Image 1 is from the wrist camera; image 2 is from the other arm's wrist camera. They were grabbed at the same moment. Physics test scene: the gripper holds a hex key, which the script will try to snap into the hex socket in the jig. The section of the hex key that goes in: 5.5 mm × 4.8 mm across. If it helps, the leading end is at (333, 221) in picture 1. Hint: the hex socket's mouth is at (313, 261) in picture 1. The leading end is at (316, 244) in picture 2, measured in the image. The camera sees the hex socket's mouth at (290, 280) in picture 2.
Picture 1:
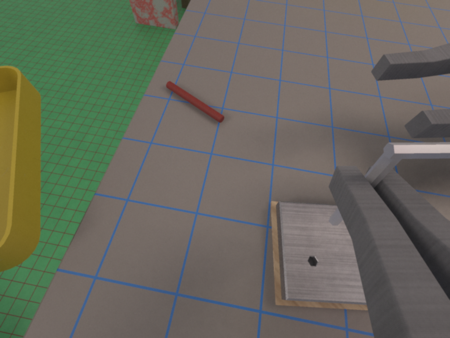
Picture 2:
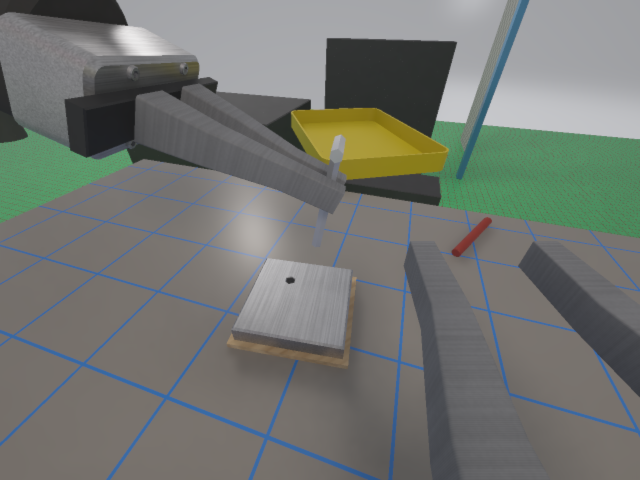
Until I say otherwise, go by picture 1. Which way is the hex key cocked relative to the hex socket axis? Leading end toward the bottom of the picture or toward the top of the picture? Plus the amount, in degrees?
down, 9.7°

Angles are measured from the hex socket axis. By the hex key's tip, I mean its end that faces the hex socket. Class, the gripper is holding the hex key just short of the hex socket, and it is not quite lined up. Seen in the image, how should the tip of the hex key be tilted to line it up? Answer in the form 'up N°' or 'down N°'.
up 9.7°

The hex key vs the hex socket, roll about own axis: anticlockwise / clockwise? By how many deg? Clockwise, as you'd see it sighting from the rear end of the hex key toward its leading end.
Unclear from this view: probably between 21.0° clockwise and 7.0° anticlockwise. I'd look again from closer, or from another side.

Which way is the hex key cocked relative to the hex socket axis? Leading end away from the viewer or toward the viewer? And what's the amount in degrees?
0.0°

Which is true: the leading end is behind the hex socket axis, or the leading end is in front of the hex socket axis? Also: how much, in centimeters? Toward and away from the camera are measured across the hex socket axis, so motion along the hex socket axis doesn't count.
behind, 0.70 cm
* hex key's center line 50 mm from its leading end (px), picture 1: (386, 162)
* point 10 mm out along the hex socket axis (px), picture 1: (319, 259)
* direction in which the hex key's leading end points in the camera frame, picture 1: [0.01, 0.61, 0.79]
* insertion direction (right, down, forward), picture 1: [-0.05, 0.48, 0.88]
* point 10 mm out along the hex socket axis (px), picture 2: (289, 268)
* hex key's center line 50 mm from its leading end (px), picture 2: (336, 156)
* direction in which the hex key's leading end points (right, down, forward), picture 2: [-0.18, 0.79, 0.58]
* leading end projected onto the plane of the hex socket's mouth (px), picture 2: (315, 284)
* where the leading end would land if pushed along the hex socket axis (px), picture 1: (310, 234)

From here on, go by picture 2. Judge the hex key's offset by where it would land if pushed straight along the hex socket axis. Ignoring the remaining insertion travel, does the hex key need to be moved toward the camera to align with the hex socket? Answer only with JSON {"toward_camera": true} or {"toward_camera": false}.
{"toward_camera": false}

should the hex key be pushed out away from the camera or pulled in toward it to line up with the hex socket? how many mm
pushed out away from the camera, 4.3 mm
